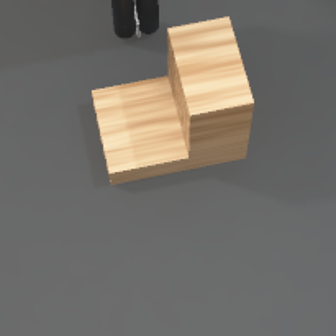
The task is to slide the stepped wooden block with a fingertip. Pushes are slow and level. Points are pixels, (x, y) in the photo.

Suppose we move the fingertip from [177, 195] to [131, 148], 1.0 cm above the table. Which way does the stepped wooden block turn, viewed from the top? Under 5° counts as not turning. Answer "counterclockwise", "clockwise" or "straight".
clockwise
